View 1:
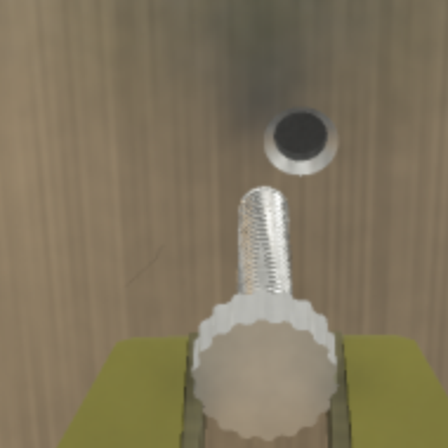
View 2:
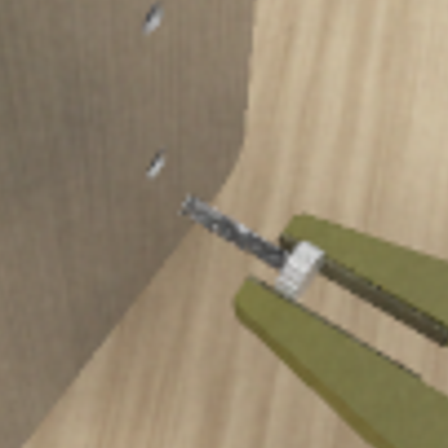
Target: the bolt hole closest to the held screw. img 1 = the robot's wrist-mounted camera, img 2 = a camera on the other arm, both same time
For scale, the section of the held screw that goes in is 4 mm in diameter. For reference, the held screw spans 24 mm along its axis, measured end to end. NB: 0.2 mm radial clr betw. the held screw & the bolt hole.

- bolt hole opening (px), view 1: (300, 141)
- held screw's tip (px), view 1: (264, 208)
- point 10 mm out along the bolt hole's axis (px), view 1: (303, 197)
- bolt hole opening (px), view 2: (157, 162)
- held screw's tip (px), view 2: (186, 204)
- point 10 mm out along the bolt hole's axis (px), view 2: (206, 191)
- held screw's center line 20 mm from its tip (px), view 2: (286, 263)
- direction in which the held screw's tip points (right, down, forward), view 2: [-0.82, -0.51, 0.27]
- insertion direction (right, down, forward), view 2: [-0.82, -0.51, 0.27]
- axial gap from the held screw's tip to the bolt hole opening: 0.0080 m
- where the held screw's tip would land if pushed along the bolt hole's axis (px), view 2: (147, 181)
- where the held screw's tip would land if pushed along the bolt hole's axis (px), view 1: (263, 163)
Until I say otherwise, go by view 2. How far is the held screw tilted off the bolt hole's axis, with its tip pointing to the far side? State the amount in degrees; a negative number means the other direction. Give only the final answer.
0
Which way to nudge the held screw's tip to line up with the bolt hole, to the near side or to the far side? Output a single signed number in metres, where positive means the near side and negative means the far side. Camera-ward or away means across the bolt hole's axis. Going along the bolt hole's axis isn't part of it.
0.0005
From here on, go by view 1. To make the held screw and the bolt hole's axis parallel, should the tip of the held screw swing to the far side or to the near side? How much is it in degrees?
0°
